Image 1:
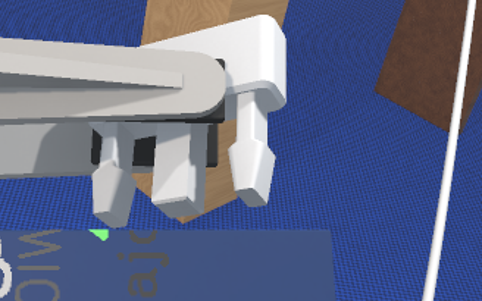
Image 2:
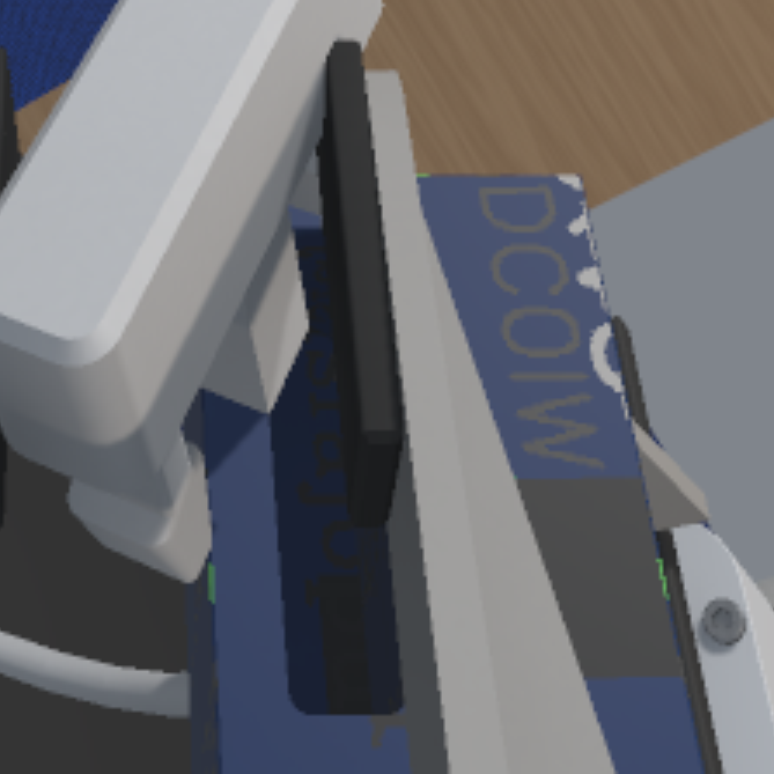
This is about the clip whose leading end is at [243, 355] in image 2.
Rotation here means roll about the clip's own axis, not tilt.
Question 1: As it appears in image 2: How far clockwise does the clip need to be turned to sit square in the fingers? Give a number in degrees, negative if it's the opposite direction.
-27
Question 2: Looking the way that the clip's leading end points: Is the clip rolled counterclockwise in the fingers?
no
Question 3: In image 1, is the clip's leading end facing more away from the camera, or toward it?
toward
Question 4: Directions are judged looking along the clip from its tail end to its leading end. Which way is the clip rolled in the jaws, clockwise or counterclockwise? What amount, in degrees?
clockwise, 27 degrees
